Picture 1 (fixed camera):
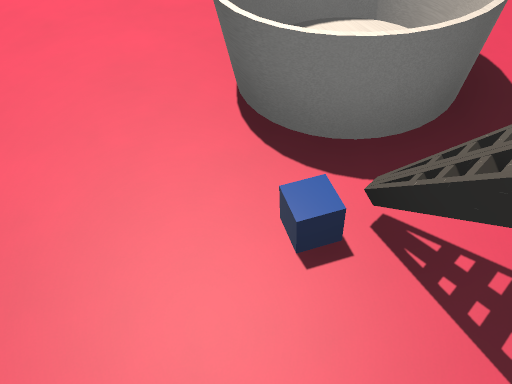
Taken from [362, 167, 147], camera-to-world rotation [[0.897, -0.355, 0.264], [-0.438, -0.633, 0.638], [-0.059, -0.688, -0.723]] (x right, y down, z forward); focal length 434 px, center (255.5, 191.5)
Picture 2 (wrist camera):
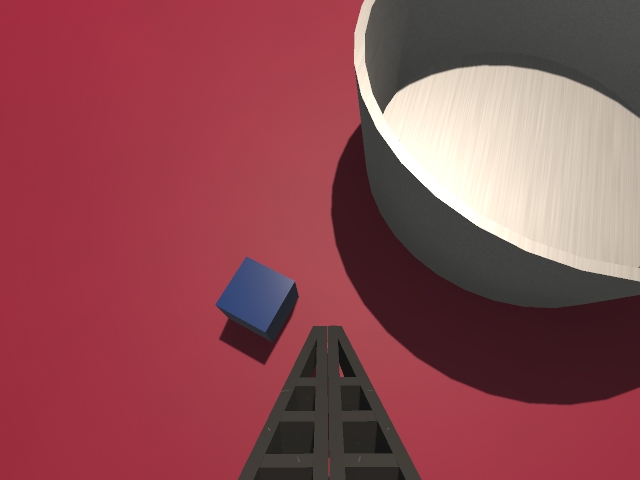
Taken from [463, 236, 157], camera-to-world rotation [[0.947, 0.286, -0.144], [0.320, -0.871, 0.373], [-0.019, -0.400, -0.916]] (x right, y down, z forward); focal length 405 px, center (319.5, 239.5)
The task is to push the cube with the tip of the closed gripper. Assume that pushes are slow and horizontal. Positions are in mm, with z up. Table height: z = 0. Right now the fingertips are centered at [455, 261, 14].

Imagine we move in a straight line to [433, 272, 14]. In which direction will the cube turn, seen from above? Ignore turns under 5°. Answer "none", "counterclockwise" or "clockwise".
counterclockwise
